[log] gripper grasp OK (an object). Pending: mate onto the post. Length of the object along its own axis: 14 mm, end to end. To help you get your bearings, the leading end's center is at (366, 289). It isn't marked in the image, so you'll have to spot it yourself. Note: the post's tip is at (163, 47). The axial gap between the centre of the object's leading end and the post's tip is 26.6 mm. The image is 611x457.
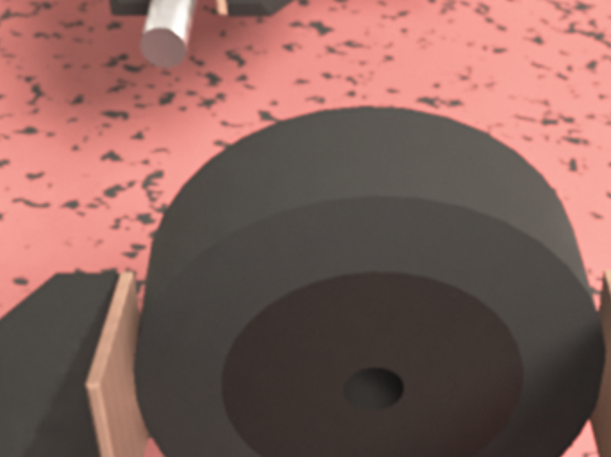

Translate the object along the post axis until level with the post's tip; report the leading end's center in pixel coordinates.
(365, 138)

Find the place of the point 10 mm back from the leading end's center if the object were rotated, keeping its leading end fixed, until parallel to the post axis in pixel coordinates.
(366, 359)

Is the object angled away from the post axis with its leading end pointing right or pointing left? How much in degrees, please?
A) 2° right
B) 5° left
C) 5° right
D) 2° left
D

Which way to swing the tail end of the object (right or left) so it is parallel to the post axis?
Left

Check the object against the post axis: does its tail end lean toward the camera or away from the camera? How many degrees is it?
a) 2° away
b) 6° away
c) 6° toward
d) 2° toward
d

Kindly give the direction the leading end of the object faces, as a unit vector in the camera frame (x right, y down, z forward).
[-0.09, -0.70, 0.71]

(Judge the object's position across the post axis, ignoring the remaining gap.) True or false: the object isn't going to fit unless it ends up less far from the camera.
True

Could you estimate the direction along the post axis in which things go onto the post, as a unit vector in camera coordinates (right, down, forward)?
[-0.04, -0.72, 0.69]

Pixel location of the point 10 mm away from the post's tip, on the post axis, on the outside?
(151, 98)

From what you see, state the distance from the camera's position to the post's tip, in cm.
13.4 cm
